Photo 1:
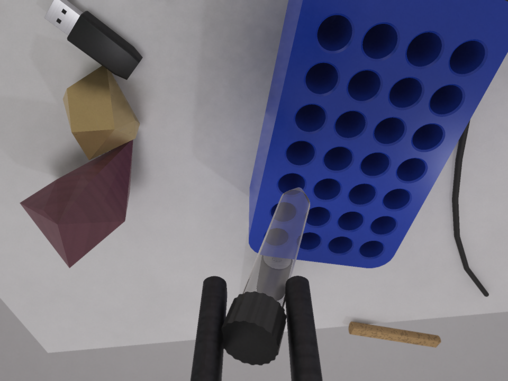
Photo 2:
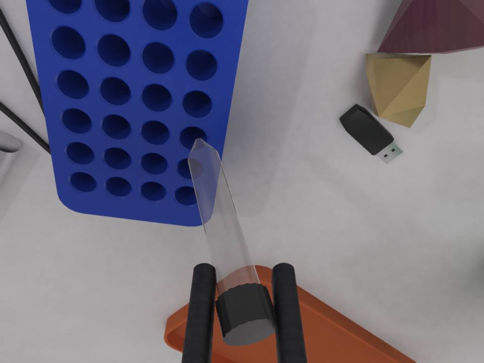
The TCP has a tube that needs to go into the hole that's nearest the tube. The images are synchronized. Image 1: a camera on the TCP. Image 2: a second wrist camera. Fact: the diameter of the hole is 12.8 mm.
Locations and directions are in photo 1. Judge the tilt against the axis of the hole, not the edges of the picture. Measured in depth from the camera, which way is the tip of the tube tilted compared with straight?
Away from the camera

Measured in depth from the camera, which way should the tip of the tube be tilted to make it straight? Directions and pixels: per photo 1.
Toward the camera

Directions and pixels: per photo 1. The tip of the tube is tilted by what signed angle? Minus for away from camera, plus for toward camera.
-11°

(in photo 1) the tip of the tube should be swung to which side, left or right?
left

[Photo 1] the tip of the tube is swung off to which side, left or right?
right

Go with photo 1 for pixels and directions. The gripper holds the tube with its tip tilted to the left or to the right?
The tip is tilted to the right.

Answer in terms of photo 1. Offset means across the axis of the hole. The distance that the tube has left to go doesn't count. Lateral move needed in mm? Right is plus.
3.0 mm

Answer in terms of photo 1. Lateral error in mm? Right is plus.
-3.0 mm

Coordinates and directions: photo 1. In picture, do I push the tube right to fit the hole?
Yes

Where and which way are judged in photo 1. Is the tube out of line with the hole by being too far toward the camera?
Yes

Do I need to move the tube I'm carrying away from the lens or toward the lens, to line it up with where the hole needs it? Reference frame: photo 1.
I need to move it away from the lens.

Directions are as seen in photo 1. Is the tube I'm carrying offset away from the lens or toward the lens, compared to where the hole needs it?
It's offset toward the lens.
